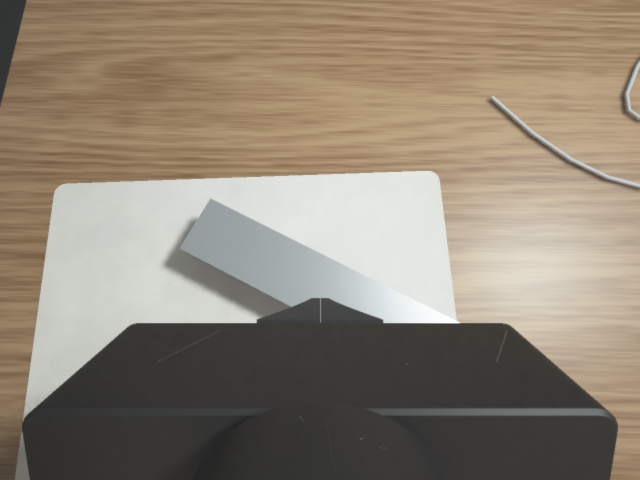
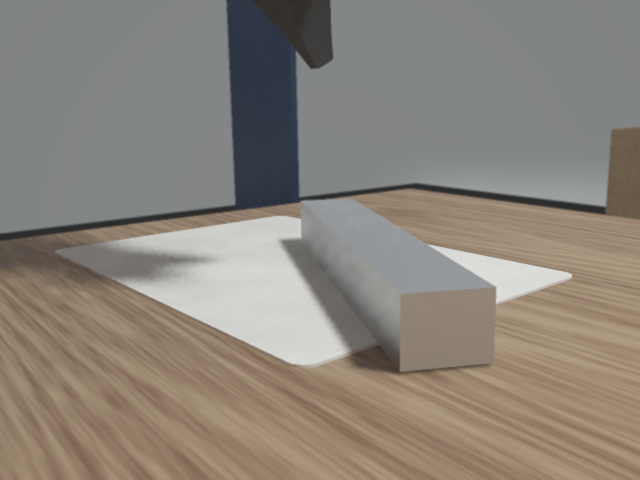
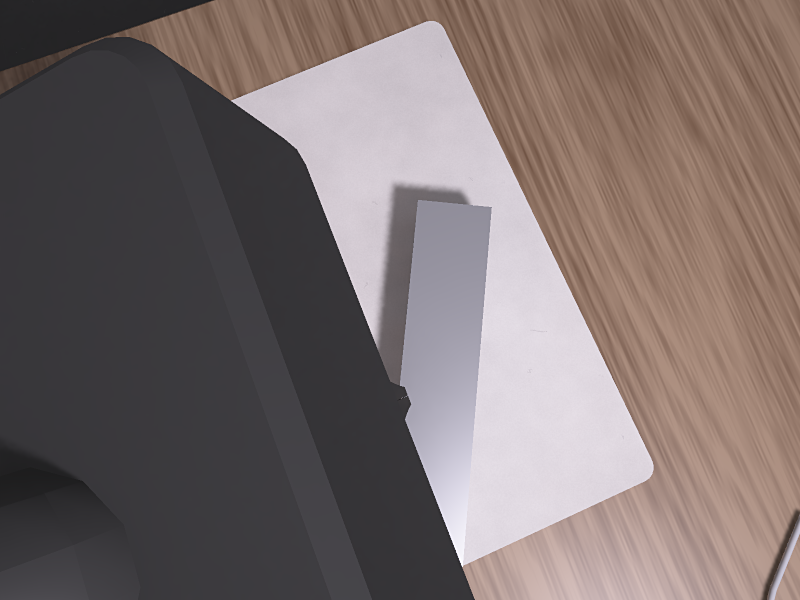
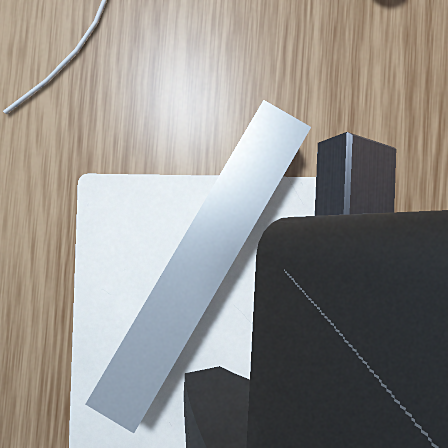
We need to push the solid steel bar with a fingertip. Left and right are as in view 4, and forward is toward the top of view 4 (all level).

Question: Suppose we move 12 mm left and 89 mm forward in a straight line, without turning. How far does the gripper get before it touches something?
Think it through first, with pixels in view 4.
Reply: Path of the gripper's tip: [201, 378] to [168, 118]
Height above the table: 125 mm to 125 mm
Nothing is in the way.
Answer: All the way
